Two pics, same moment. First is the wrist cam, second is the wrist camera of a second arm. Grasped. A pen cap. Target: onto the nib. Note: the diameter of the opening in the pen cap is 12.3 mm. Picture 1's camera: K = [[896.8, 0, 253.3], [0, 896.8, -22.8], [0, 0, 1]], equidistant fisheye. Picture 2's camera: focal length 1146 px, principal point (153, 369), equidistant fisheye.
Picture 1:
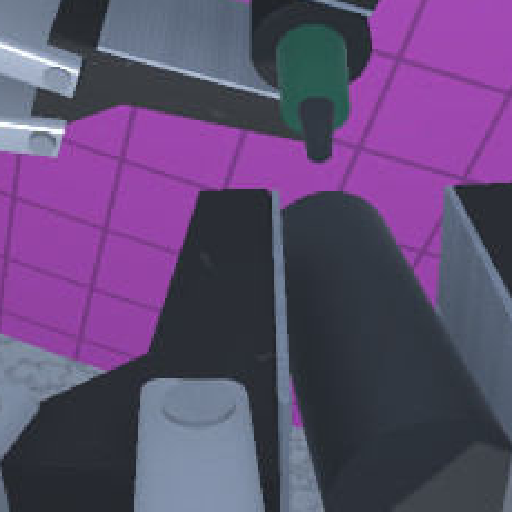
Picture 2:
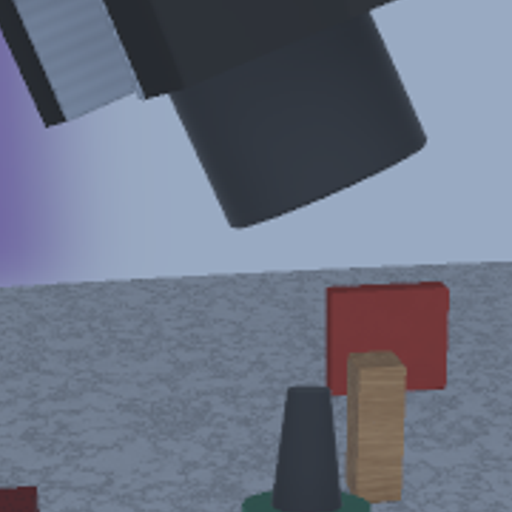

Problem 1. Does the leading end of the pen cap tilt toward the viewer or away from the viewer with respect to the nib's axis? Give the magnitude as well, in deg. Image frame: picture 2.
6 deg away
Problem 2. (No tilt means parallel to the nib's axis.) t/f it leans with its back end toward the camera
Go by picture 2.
true
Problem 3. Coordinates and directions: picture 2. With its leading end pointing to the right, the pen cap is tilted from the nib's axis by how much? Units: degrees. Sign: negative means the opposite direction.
24
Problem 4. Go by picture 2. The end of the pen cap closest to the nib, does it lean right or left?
It leans right.
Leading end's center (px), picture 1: (325, 248)
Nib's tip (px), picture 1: (319, 154)
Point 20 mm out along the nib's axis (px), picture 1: (328, 273)
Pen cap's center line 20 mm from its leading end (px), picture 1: (359, 333)
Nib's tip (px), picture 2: (308, 388)
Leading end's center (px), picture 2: (329, 185)
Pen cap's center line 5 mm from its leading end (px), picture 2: (301, 122)
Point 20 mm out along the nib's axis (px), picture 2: (309, 114)
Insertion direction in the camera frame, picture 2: [0.01, 0.99, 0.15]
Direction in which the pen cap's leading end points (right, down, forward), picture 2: [0.42, 0.89, 0.16]
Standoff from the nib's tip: 15 mm
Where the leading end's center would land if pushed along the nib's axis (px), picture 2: (328, 387)
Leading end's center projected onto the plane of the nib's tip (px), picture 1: (319, 163)
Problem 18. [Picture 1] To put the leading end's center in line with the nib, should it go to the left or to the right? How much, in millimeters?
0 mm
